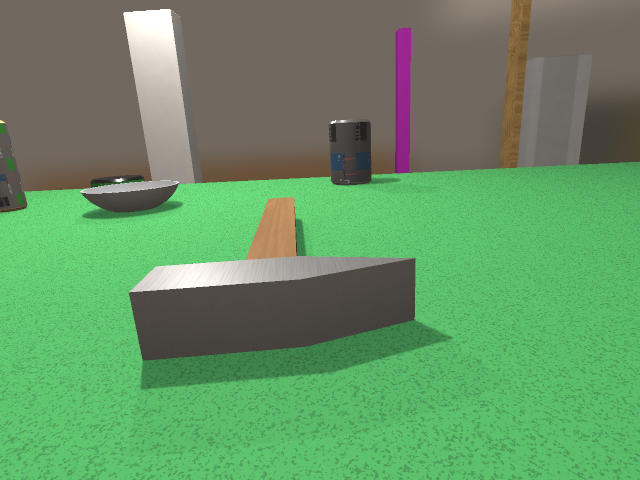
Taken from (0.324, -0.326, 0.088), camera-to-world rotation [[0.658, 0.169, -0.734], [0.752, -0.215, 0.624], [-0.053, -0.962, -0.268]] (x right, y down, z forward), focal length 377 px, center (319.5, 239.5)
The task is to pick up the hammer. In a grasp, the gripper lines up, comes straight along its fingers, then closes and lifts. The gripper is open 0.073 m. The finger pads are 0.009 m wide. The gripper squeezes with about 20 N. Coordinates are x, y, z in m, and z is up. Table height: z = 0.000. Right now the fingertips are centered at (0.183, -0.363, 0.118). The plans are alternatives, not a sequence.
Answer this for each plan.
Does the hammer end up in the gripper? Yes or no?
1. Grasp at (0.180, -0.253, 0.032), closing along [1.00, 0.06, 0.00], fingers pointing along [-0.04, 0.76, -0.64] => No
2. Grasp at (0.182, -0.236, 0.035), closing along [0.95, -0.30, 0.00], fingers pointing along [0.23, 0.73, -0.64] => No
